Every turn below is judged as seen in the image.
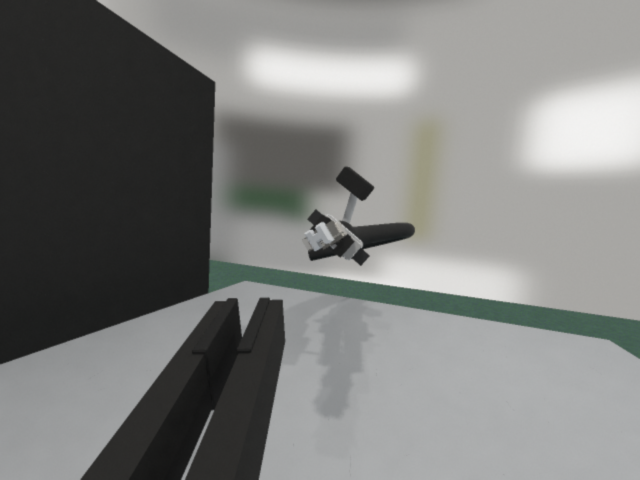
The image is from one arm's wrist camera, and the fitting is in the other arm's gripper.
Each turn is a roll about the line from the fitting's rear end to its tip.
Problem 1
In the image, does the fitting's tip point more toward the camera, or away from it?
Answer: toward

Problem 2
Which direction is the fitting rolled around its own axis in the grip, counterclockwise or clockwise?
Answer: clockwise

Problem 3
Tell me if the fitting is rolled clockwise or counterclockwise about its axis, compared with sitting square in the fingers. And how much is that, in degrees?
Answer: 18° clockwise
